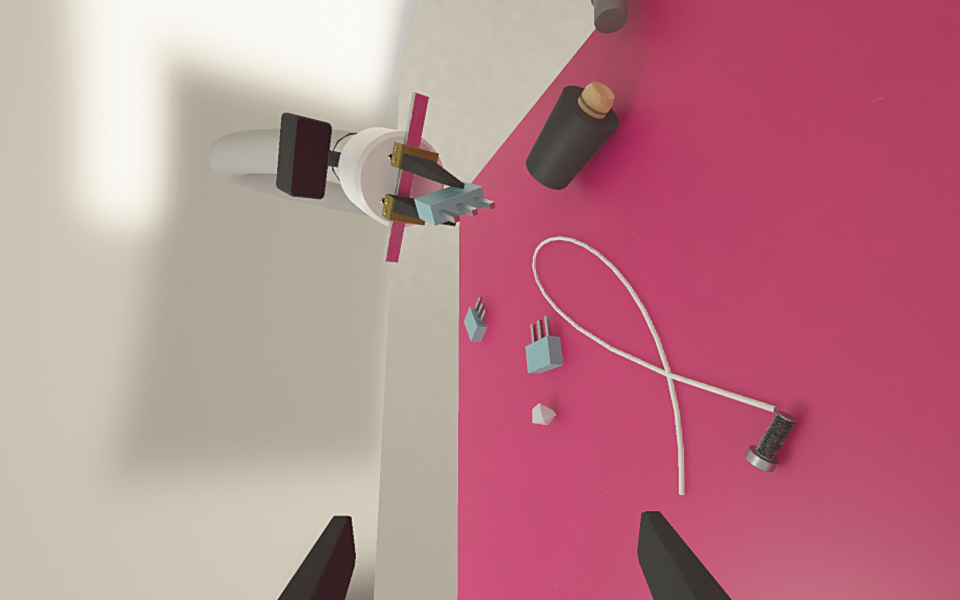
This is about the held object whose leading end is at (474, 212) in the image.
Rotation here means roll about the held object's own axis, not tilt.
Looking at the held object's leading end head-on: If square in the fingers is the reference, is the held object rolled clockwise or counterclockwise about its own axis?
counterclockwise
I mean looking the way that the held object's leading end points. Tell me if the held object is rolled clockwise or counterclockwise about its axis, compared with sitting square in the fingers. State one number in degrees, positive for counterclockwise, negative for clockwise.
-28
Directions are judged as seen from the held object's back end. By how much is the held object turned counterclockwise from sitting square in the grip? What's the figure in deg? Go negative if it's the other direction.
-28
